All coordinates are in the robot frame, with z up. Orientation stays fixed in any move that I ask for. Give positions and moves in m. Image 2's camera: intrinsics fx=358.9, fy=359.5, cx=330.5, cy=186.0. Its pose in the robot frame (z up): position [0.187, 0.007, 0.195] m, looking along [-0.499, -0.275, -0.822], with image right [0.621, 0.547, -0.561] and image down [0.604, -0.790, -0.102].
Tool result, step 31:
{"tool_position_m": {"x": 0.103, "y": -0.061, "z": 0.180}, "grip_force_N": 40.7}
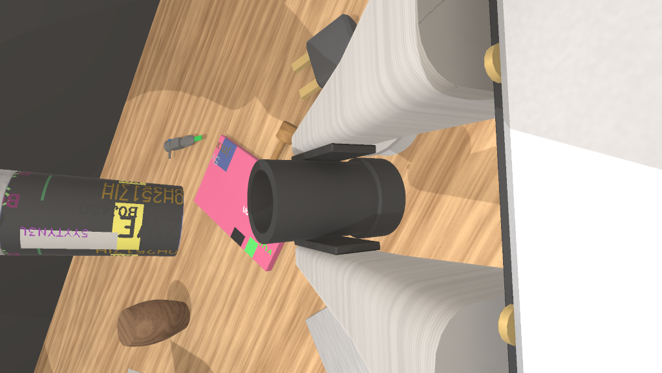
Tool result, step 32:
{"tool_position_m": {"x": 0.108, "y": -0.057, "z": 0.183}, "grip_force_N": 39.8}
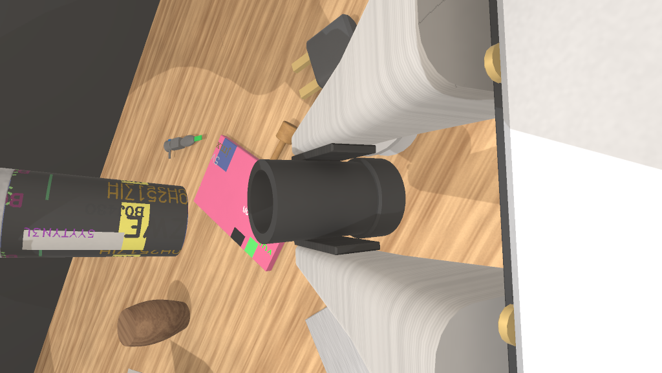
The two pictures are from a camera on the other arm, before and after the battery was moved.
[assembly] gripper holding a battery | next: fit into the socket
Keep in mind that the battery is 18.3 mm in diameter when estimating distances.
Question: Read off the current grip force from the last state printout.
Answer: 39.8 N
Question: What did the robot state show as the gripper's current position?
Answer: {"x": 0.108, "y": -0.057, "z": 0.183}
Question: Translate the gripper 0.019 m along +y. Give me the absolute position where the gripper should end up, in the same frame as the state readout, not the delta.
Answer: {"x": 0.108, "y": -0.038, "z": 0.183}
